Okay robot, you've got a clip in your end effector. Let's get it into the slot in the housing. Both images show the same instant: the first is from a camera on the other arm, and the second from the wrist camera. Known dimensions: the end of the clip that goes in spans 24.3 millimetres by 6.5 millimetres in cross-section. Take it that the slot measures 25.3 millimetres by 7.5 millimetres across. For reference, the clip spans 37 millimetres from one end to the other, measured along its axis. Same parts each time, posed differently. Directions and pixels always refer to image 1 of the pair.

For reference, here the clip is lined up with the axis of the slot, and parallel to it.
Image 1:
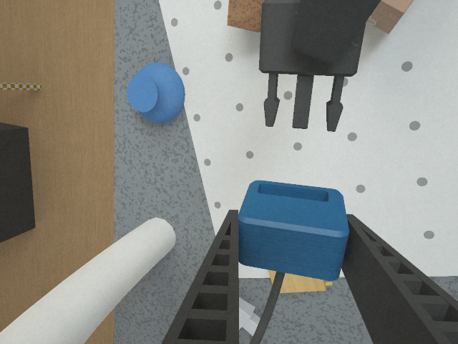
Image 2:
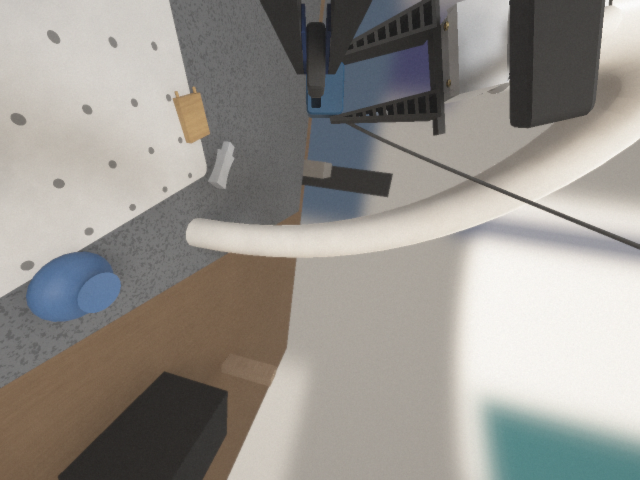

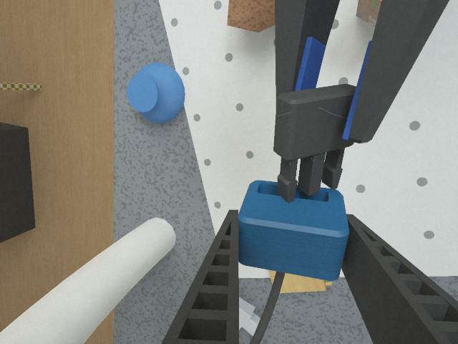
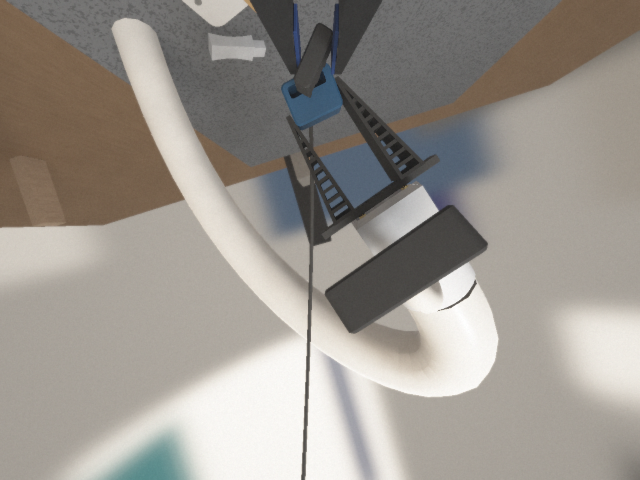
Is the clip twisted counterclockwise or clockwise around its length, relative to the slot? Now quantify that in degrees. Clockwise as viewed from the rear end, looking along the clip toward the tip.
38° counterclockwise

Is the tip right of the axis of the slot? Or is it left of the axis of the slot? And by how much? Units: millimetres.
5 mm right

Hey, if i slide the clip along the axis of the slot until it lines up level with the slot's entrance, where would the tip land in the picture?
(307, 192)
